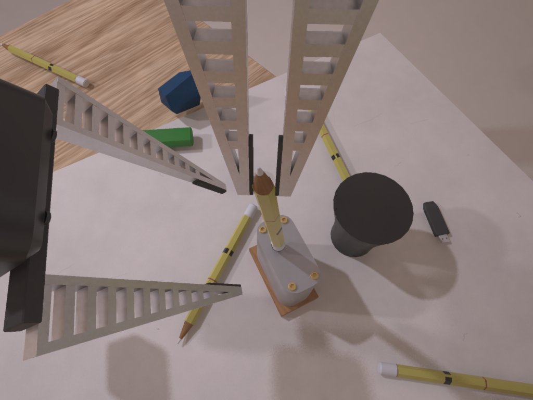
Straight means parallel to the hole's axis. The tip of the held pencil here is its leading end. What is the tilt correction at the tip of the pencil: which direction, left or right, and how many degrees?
Left, 4.6°
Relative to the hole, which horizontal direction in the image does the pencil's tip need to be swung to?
Left
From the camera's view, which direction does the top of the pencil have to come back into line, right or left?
Right
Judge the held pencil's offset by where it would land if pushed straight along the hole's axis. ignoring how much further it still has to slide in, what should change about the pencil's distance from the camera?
make it farther
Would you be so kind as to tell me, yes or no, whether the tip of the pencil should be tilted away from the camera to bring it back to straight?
No
